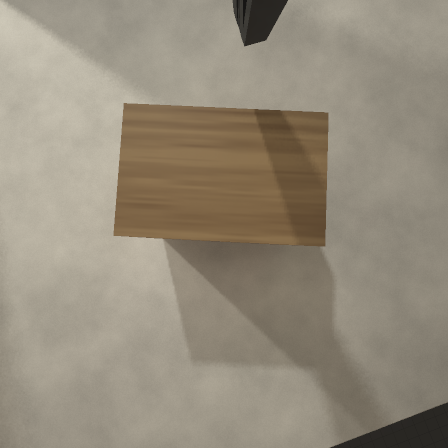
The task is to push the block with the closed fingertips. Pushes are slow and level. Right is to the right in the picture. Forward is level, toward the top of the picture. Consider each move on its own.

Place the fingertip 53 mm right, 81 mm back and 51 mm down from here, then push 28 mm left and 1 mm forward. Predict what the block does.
It slides, and turns clockwise by about 5° (seen from above).

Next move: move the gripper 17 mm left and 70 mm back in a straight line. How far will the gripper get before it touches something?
All the way

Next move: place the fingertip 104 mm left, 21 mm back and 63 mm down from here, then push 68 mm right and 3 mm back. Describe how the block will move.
It slides, and turns clockwise by about 10° (seen from above).

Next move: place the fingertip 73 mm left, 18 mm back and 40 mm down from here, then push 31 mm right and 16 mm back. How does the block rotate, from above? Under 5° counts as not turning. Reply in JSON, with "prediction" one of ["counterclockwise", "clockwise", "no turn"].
{"prediction": "no turn"}
